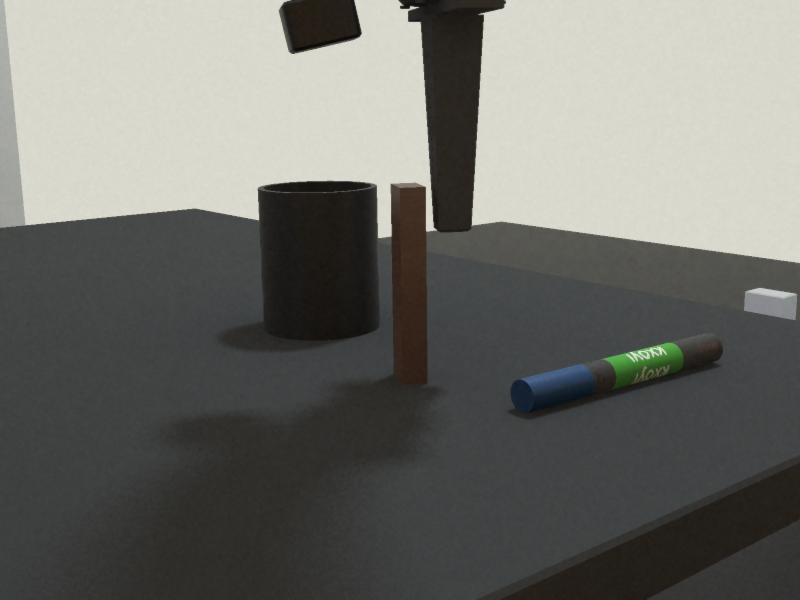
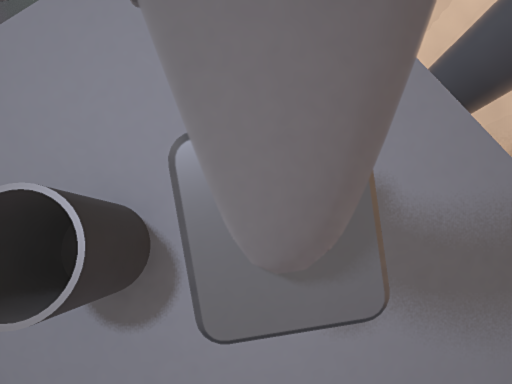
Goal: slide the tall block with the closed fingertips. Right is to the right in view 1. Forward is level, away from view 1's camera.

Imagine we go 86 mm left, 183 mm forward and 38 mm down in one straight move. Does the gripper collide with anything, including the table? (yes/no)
yes
